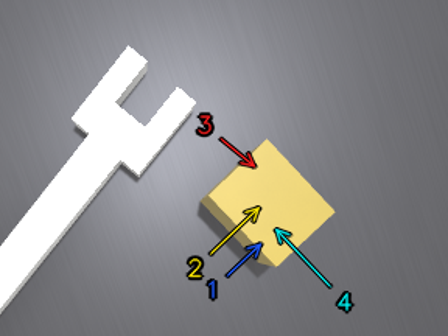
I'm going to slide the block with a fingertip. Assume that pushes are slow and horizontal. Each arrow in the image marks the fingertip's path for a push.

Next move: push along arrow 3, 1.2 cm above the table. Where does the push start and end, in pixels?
From (221, 139) to (253, 165)

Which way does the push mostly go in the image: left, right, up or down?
right

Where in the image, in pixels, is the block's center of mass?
(262, 205)

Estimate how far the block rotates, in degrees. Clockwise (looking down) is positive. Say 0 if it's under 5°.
16
